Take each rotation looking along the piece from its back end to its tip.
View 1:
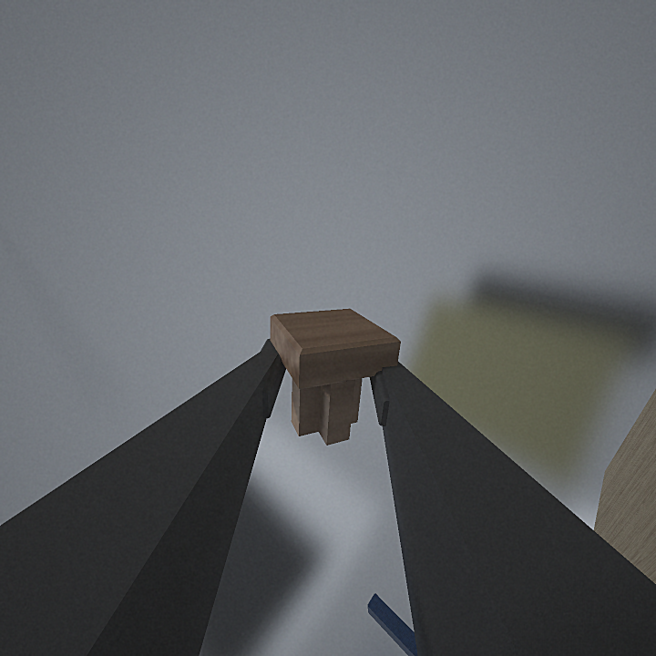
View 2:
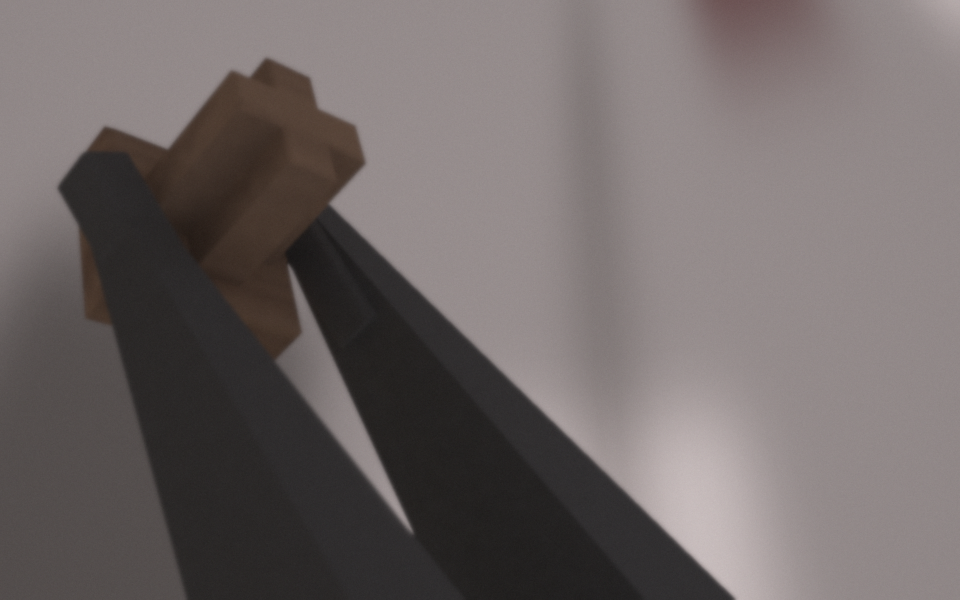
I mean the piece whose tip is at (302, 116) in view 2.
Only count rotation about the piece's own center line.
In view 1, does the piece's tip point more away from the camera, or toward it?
away
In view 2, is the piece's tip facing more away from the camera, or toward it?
toward
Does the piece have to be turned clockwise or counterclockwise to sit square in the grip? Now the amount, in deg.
clockwise, 25°
